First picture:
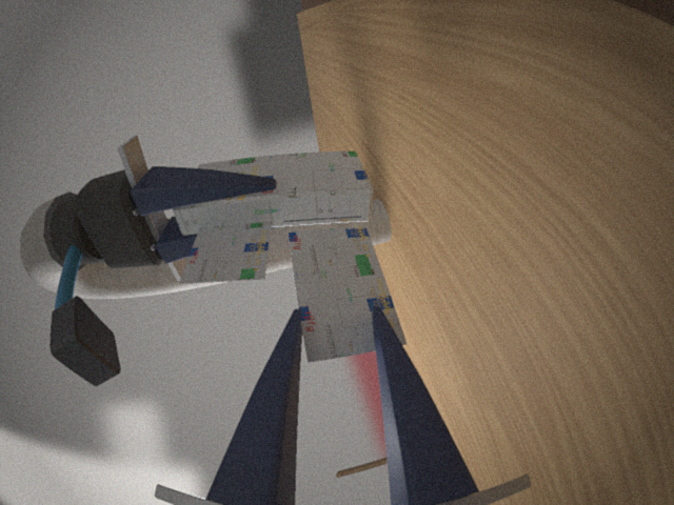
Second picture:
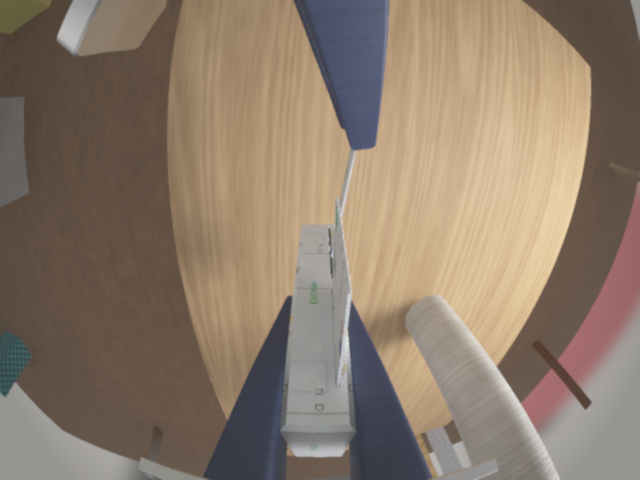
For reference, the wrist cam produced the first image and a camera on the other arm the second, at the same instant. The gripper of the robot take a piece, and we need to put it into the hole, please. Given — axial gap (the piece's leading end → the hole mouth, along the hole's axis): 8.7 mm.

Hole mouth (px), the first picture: [323, 218]
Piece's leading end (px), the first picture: [328, 228]
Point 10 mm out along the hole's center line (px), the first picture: [324, 227]
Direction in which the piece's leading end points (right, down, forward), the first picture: [-0.21, -0.79, 0.58]
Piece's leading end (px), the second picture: [334, 235]
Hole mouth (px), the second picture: [330, 249]
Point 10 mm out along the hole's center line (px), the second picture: [330, 236]
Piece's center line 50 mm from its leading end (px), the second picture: [351, 156]
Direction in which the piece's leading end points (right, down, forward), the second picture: [-0.17, 0.87, 0.45]
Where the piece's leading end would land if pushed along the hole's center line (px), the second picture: [333, 247]
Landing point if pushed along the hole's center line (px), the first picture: [326, 221]

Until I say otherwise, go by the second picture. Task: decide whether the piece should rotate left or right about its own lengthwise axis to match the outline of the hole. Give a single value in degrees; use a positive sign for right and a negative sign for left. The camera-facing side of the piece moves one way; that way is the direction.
6

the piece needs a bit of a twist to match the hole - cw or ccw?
ccw

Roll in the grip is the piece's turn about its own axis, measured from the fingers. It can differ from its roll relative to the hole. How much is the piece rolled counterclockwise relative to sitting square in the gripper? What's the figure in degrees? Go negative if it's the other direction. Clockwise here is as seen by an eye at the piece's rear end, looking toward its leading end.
-10

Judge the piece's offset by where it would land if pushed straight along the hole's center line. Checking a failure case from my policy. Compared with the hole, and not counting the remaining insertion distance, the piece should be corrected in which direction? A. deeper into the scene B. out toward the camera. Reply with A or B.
B

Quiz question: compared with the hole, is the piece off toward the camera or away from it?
Away from it

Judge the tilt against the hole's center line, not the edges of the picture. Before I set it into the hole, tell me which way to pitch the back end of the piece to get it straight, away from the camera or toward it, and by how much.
Toward the camera by 6°

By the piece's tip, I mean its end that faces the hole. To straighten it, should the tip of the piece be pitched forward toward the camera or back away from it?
The tip should be pitched back away from the camera.

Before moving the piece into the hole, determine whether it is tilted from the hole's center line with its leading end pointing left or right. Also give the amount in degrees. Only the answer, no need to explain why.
Left, 10°
